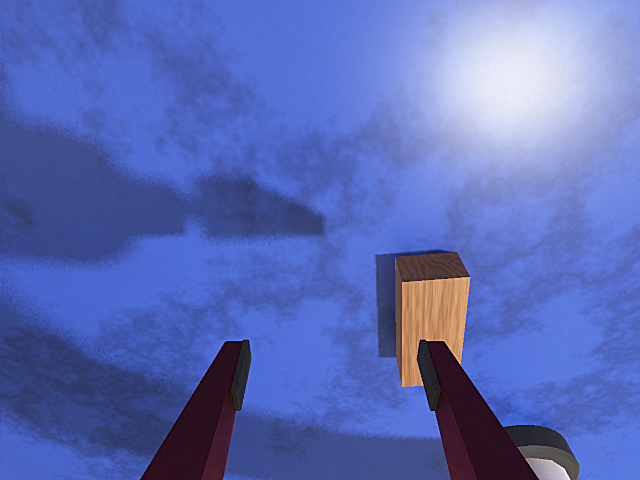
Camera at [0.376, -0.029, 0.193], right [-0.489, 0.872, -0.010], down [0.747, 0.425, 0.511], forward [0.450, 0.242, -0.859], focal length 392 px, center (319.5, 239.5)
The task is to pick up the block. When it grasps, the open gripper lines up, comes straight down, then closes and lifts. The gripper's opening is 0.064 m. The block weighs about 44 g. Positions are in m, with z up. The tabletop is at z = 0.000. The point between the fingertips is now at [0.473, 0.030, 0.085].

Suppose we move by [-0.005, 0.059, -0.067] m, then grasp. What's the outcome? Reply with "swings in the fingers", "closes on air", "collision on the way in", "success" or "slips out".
success

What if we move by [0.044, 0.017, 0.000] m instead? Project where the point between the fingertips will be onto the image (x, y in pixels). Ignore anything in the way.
[317, 424]

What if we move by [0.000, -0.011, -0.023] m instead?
[310, 298]

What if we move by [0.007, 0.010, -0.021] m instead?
[345, 330]

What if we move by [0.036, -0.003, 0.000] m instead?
[284, 400]

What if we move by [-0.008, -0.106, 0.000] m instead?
[51, 211]

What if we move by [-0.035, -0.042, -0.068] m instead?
[291, 160]

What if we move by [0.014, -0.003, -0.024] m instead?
[311, 326]
